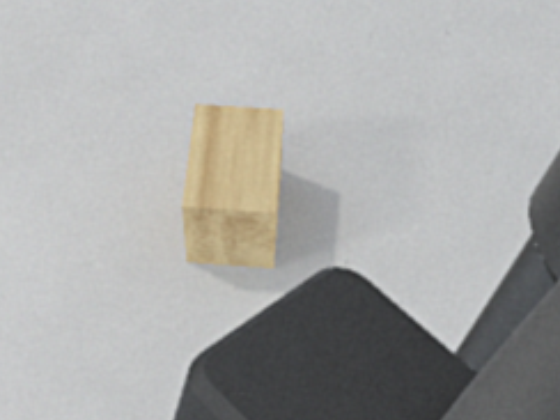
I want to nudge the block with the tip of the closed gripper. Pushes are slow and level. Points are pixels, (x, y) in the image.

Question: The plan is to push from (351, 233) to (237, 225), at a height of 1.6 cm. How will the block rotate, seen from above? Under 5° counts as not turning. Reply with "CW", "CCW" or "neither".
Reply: CW
